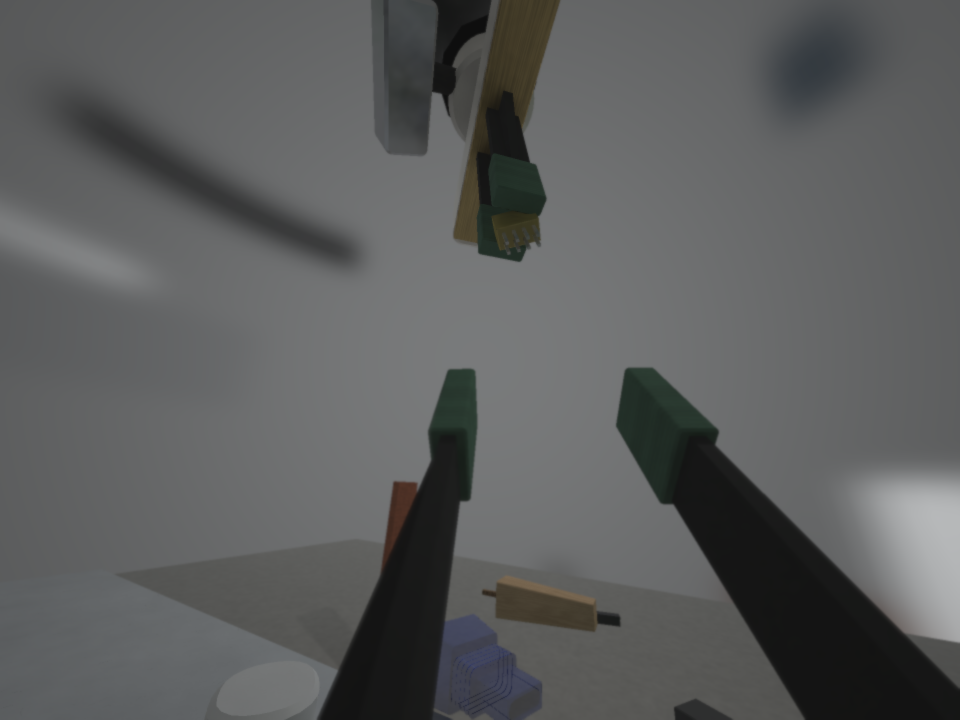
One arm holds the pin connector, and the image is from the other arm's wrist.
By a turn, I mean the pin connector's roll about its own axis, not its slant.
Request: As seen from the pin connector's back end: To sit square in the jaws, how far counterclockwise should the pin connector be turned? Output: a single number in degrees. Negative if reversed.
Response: 25

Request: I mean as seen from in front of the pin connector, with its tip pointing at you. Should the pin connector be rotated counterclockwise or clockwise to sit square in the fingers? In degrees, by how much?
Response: clockwise, 25°

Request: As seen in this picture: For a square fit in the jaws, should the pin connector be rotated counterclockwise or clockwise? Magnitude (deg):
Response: clockwise, 25°
